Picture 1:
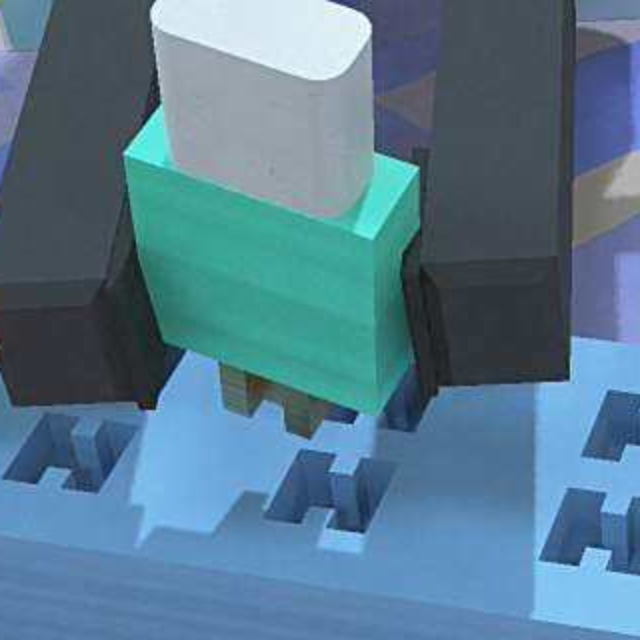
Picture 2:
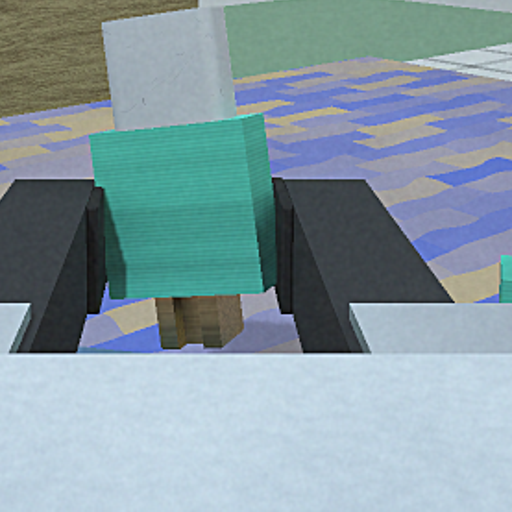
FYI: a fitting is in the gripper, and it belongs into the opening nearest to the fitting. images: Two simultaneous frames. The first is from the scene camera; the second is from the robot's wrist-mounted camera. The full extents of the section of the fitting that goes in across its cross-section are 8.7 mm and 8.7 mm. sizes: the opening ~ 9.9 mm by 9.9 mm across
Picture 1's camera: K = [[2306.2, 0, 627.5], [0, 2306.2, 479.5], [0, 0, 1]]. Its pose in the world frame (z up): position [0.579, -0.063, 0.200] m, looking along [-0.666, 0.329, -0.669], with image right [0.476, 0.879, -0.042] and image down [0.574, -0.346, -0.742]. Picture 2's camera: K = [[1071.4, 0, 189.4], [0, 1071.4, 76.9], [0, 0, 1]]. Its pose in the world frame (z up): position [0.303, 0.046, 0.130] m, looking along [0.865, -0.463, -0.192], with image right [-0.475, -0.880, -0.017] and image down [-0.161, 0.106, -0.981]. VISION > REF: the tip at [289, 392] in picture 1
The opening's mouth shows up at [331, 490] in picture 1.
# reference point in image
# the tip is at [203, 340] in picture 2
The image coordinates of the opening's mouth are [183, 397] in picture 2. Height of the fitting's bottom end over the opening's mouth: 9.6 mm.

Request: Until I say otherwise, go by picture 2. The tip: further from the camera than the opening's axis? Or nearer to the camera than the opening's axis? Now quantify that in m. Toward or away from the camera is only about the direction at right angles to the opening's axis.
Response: 0.003 m nearer
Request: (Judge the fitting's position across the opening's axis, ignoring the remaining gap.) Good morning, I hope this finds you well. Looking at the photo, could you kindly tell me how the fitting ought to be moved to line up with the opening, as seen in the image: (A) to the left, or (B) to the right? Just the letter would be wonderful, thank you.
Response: A
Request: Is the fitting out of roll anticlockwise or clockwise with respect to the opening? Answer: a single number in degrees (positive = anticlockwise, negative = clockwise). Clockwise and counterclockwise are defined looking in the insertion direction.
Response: -7
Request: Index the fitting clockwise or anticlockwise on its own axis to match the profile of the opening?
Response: Anticlockwise
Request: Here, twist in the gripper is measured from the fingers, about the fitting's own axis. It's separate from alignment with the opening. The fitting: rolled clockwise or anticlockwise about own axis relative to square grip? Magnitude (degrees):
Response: 22 degrees clockwise
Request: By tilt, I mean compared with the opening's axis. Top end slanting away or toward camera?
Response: away
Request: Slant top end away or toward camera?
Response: toward
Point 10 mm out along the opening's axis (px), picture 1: [317, 407]
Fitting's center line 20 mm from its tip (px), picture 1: [277, 240]
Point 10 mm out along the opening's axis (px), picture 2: [182, 329]
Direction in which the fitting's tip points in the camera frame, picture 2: [0.13, 0.99, 0.01]
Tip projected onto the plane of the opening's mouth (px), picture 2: [204, 406]
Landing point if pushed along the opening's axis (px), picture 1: [303, 471]
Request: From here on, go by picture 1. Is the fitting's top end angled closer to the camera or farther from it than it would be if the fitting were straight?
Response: It's angled closer to the camera.
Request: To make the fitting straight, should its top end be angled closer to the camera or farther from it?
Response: It should be angled farther from the camera.
